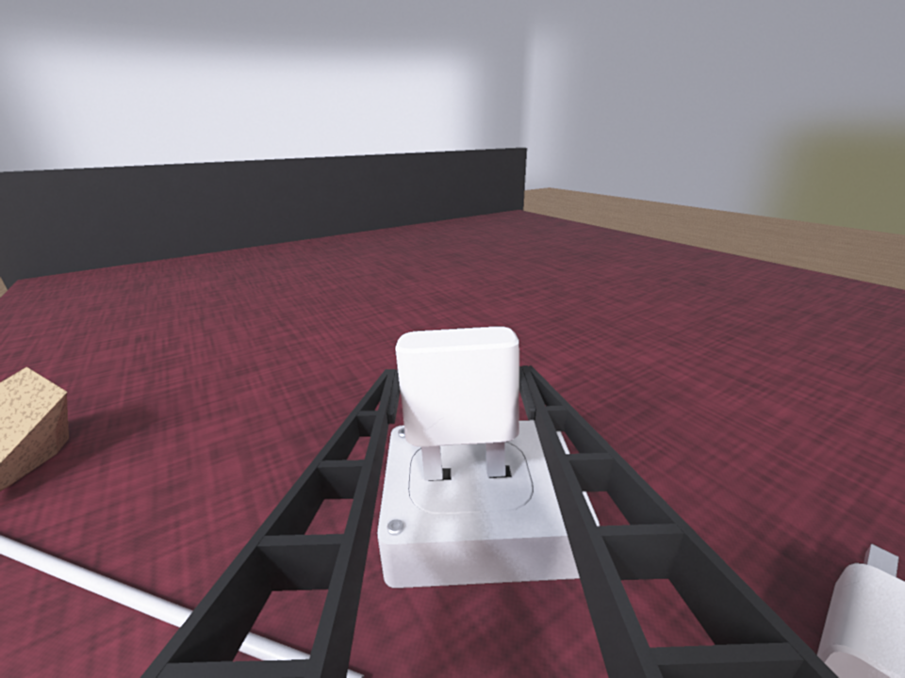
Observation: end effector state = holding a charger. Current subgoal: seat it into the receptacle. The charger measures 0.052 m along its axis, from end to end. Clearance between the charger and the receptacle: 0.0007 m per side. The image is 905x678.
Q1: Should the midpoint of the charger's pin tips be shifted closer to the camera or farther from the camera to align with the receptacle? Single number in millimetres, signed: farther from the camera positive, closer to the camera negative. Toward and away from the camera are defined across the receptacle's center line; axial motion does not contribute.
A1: 4.5
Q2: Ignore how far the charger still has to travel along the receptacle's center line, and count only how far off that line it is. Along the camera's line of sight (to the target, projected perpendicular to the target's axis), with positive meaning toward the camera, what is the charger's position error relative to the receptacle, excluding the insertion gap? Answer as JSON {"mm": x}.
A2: {"mm": 4.5}
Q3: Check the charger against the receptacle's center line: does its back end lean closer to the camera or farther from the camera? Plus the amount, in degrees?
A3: farther, 8°
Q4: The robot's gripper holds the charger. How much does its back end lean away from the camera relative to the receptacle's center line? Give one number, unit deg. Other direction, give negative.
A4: 8
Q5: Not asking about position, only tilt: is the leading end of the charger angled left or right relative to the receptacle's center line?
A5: right
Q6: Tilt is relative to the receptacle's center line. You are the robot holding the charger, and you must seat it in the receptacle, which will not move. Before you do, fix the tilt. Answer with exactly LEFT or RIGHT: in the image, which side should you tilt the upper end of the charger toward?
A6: RIGHT
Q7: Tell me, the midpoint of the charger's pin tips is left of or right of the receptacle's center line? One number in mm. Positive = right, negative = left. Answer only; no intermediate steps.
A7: -1.8
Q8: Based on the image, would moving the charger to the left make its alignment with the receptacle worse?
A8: Yes
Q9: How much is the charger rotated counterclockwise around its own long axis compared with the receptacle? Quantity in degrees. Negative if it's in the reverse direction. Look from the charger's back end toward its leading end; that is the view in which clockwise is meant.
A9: -1
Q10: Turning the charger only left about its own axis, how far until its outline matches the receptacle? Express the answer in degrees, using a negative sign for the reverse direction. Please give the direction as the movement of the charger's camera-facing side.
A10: -1
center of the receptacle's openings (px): (469, 473)
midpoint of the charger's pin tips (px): (464, 475)
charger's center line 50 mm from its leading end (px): (457, 342)
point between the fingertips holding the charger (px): (458, 372)
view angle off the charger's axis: 53°
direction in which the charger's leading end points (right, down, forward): [0.06, 0.95, 0.32]
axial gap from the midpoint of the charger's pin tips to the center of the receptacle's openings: 3.2 mm
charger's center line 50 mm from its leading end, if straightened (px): (464, 352)
